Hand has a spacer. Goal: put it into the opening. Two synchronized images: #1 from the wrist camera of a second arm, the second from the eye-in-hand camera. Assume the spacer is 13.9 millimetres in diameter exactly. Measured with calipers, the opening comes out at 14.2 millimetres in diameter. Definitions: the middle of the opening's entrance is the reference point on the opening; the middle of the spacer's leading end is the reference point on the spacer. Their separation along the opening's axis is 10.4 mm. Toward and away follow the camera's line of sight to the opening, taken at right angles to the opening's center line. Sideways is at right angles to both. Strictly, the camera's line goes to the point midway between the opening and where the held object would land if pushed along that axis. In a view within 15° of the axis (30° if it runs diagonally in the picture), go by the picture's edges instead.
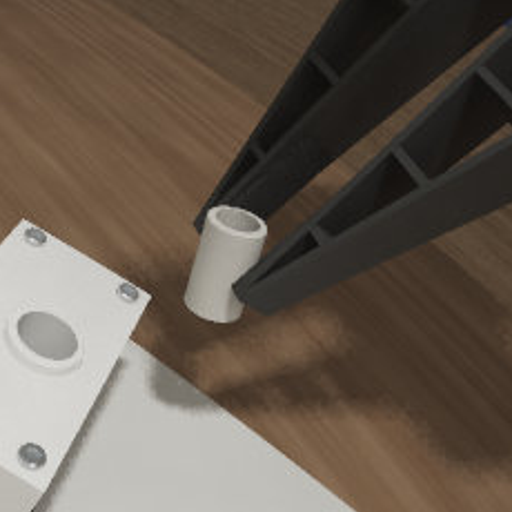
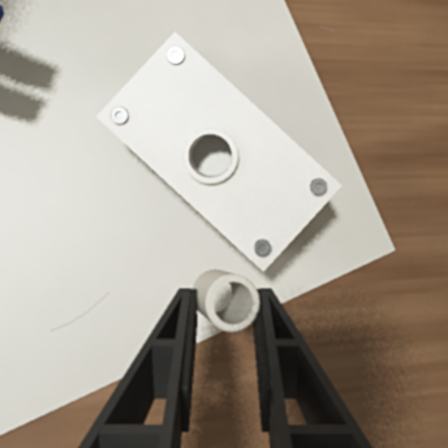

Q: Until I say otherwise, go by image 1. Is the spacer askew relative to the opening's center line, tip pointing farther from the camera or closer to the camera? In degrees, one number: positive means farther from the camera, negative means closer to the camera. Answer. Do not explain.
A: -2
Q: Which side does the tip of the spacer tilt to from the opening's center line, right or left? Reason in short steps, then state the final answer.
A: Tip at (212, 305)
20 mm back along its center line: (234, 231)
If it were straight, that would be at (256, 244)
The difference has a component of 25.1 px left
At about 4.53 px/mm, that's 25.1 / 4.53 = 5.5 mm
Its tail end leans asin(5.5 / 20) = 16° that way, so its tip points right
=> Right
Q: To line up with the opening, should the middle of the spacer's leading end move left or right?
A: Left
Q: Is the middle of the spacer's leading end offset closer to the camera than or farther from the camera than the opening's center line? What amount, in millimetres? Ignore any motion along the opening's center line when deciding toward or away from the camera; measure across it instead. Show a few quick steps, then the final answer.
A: Tip at (212, 305), opening at (47, 335)
Gap along the axis ≈ 10.4 mm
Pushed straight in, it lands at (191, 334)
Its miss has a component of 80.1 px farther from the camera
Scale that way ≈ 2.67 px/mm
Offset = 80.1 / 2.67 = 30.0 mm
=> Farther, 30.0 mm
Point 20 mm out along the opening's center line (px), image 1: (84, 269)
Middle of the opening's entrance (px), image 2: (210, 155)
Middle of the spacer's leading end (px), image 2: (214, 293)
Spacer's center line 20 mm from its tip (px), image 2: (230, 301)
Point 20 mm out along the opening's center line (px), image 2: (208, 156)
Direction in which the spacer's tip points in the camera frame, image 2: [-0.22, 0.19, 0.96]
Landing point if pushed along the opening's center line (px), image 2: (215, 284)
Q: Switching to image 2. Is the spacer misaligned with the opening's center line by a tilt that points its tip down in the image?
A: Yes
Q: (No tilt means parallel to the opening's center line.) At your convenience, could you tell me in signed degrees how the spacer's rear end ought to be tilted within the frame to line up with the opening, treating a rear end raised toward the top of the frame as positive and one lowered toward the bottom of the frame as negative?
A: -10°
